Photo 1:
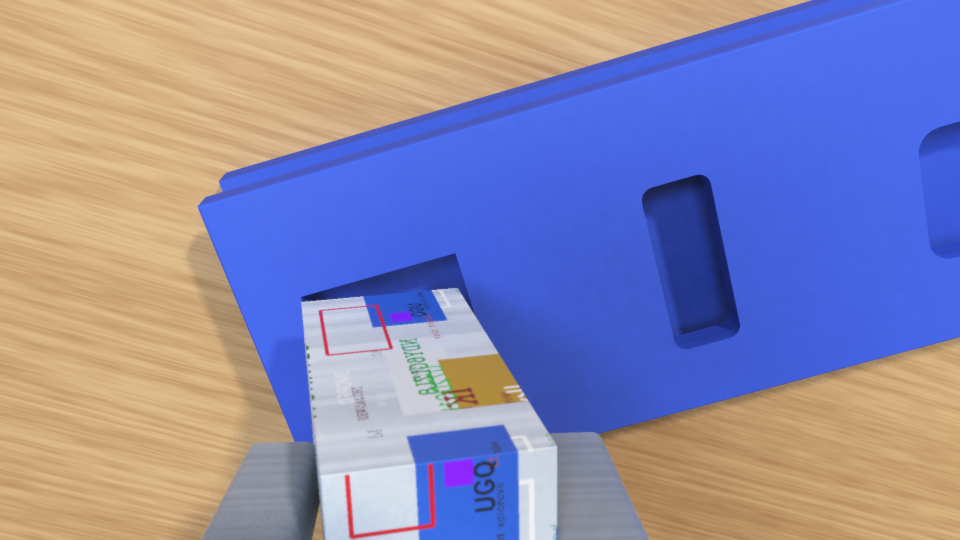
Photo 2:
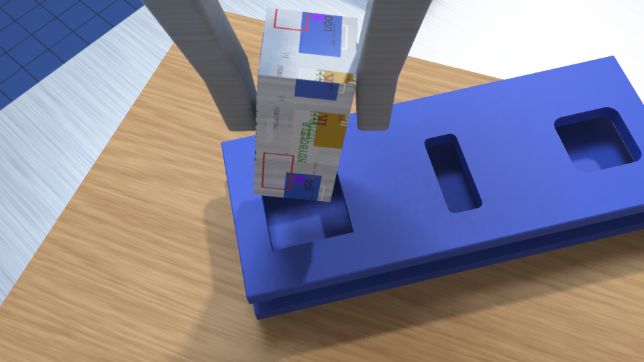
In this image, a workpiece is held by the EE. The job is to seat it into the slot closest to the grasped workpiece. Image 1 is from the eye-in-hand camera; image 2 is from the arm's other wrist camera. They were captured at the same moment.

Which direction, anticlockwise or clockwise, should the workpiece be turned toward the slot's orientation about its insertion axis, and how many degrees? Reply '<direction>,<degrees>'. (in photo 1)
anticlockwise,15
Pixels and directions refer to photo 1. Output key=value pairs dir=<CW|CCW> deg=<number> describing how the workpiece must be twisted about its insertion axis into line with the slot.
dir=CCW deg=15
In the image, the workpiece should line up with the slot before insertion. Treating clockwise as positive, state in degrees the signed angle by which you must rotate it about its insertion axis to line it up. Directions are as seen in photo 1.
-15°
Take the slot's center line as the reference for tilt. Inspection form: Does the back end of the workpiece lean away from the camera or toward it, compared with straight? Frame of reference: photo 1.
The back end leans 5° toward the camera.
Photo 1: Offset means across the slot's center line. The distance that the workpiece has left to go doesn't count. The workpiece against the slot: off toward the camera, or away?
toward the camera
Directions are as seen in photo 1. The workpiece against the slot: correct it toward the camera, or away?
away
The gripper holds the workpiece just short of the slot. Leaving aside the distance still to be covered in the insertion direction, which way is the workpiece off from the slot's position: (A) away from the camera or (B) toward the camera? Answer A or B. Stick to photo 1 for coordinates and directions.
B
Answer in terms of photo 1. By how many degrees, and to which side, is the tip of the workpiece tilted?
10° to the left
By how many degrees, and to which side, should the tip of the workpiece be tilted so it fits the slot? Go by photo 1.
10° to the right
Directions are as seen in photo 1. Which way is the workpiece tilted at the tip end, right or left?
Left
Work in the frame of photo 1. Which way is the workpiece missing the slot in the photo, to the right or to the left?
It's missing it to the left.
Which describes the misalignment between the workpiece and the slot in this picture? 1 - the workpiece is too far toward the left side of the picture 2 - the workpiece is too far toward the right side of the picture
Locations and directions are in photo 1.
1
